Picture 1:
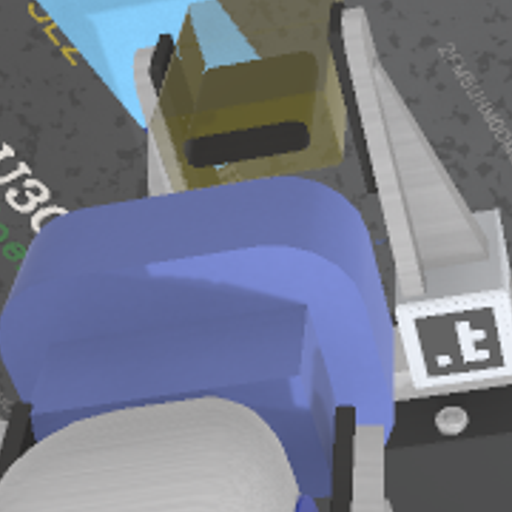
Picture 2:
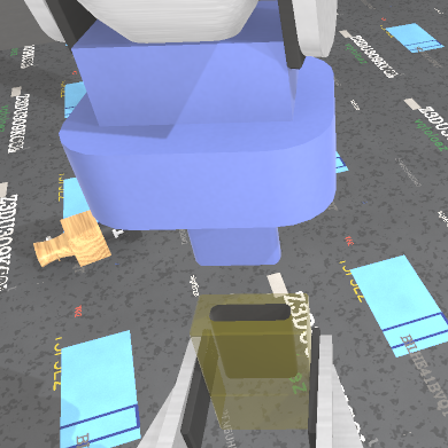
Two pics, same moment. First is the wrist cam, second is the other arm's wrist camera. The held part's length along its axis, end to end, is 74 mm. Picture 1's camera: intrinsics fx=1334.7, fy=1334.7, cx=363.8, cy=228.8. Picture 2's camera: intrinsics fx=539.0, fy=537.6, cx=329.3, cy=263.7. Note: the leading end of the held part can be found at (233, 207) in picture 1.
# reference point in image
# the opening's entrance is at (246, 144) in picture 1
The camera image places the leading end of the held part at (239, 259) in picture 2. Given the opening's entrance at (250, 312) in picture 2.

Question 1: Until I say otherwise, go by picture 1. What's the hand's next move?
It's lined up and straight, so guide it straight in.
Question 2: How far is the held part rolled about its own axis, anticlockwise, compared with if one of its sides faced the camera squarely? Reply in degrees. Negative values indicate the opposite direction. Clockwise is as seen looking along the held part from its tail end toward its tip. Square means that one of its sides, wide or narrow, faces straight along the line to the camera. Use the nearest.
25
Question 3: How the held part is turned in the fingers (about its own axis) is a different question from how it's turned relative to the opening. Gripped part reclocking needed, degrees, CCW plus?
-12°
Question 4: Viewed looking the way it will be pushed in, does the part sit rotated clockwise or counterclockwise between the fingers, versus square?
counterclockwise
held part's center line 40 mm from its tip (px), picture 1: (187, 434)
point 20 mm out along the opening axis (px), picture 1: (229, 229)
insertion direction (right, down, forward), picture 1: [0.03, -0.56, 0.83]
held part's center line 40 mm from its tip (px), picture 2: (194, 44)
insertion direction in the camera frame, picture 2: [0.03, 0.73, 0.68]
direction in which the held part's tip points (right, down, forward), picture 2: [0.04, 0.73, 0.69]
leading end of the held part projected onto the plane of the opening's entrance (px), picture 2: (249, 312)
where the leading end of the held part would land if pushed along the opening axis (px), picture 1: (246, 144)
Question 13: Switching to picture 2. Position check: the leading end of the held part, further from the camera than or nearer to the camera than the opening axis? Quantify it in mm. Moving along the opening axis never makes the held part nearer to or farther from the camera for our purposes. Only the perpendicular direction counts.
0.0 mm
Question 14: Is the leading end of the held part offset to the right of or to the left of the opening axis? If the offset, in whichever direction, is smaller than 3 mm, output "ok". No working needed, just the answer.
ok
